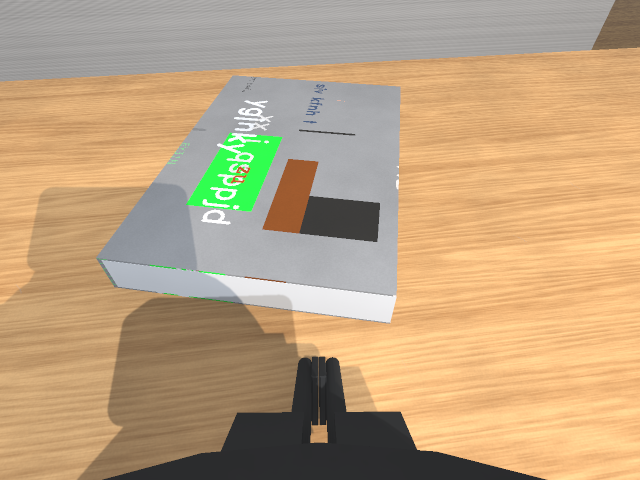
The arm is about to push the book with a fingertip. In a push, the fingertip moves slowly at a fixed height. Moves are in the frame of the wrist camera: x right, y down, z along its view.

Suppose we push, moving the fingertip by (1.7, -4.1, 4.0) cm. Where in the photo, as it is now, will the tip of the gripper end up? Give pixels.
(356, 259)

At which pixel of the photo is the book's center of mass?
(289, 164)

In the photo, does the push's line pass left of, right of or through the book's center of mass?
Right of it

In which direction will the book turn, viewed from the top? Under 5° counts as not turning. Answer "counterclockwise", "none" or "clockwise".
counterclockwise
